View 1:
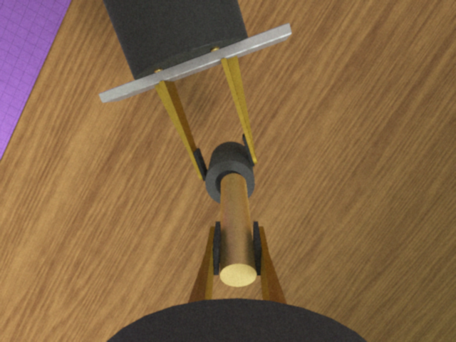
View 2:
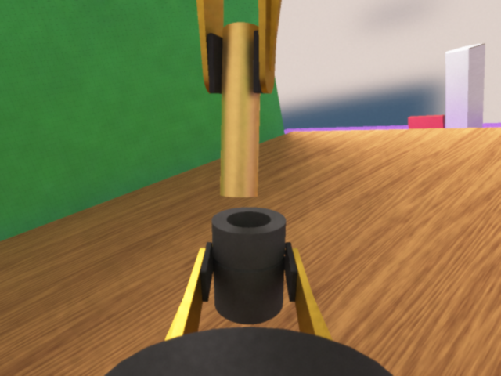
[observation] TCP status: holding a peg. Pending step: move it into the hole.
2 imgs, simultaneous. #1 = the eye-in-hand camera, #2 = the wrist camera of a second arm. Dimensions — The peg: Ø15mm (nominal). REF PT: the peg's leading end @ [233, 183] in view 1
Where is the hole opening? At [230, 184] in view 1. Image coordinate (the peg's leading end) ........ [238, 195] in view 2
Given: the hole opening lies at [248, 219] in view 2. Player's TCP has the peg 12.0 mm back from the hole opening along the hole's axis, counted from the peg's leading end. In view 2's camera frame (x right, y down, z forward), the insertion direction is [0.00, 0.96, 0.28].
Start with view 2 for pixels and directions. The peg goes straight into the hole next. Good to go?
No. Tilt the peg's back end 11 degrees closer to the camera, pivoting on its tip. Move the peg 4.1 mm right and 4.6 mm farther from the camera. Then push it straight in.
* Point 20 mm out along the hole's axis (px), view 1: [229, 198]
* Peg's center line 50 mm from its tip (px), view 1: [236, 250]
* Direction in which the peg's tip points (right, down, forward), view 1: [-0.01, -0.57, 0.82]
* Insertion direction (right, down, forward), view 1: [0.03, -0.40, 0.92]
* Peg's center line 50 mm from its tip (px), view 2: [241, 66]
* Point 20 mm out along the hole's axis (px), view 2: [248, 173]
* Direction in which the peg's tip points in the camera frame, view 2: [-0.02, 1.00, 0.09]
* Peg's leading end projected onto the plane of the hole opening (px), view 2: [239, 223]
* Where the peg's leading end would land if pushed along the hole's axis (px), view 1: [233, 175]
